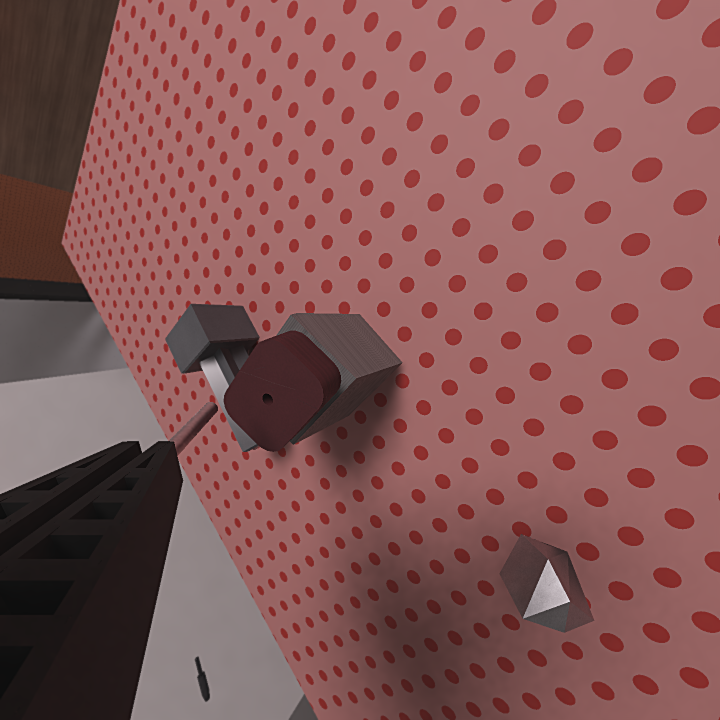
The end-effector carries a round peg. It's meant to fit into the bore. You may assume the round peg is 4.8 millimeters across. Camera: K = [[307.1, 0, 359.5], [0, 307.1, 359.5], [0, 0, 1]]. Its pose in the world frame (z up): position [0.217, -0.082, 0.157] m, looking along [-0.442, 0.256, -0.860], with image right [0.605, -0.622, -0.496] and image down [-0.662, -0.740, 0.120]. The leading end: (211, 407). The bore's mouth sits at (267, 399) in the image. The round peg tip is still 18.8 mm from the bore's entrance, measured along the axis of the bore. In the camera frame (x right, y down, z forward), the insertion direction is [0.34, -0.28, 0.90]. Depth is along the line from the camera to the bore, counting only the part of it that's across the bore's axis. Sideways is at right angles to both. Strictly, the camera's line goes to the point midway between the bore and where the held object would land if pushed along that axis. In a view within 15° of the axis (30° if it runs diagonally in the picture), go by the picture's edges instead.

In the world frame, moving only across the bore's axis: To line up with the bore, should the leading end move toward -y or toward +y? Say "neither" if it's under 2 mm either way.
-y
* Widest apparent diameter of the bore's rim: 13 px
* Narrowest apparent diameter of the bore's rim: 10 px
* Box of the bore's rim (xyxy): [262, 393, 273, 405]

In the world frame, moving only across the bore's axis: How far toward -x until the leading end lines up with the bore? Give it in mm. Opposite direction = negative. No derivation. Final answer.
-3.5
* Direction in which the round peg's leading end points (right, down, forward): [0.00, -0.33, 0.94]

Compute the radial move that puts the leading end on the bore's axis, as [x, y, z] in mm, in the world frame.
[3.5, -9.3, -2.1]
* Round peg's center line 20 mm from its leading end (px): (180, 440)

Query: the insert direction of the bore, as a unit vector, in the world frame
[0.00, 0.23, -0.97]

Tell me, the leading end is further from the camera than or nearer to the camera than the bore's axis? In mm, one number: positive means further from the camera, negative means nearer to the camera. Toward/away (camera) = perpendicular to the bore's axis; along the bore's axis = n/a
6.1

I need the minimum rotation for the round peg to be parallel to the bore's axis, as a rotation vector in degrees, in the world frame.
[-17, -11, -3]
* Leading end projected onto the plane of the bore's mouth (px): (247, 388)

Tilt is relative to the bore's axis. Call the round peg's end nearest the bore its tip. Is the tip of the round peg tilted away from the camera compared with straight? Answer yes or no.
yes

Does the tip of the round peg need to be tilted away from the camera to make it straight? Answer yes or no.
no
